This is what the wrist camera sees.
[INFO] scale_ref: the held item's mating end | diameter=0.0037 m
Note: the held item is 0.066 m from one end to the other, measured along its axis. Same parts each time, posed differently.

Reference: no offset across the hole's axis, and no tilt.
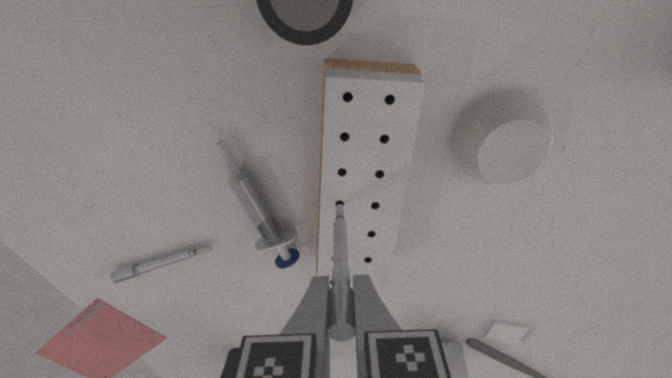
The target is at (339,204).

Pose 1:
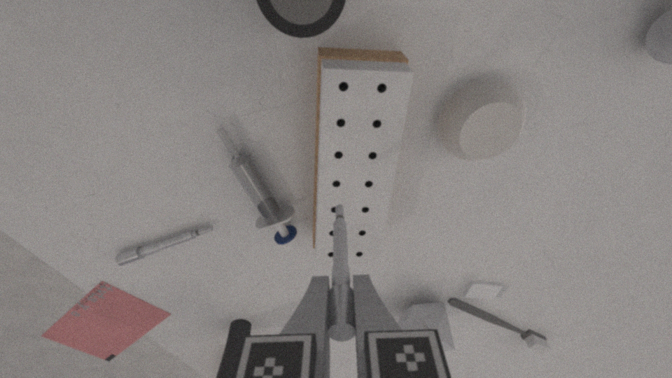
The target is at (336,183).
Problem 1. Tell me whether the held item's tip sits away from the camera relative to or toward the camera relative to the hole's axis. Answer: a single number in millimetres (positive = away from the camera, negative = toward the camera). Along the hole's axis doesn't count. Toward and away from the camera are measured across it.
-1.1

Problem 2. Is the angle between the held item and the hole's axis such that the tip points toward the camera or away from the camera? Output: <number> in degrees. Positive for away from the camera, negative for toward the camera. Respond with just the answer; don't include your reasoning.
5
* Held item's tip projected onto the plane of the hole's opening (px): (336,182)
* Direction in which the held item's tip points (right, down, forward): [-0.01, -0.52, 0.86]

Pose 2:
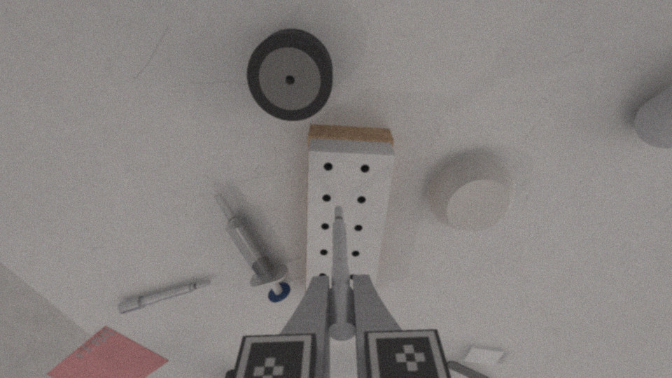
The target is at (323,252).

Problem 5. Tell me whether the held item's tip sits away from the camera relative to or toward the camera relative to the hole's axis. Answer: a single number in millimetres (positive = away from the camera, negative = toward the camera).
-31.9

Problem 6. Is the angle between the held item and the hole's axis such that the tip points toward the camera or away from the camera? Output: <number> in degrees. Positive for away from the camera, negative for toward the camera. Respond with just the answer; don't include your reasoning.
1
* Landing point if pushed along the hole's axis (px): (338,200)
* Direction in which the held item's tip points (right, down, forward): [-0.02, -0.50, 0.86]

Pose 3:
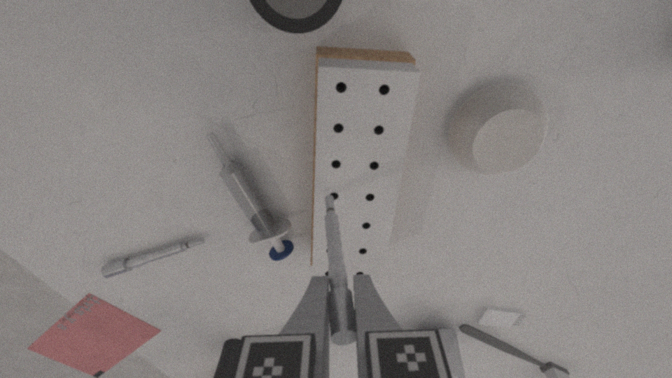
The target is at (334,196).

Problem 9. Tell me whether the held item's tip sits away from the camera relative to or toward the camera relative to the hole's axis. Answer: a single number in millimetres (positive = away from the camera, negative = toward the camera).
-1.4

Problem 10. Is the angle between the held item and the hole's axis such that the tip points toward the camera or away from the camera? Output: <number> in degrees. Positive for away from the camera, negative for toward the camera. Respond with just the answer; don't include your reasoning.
-5
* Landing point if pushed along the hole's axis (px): (329,193)
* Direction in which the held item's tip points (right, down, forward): [-0.09, -0.61, 0.78]
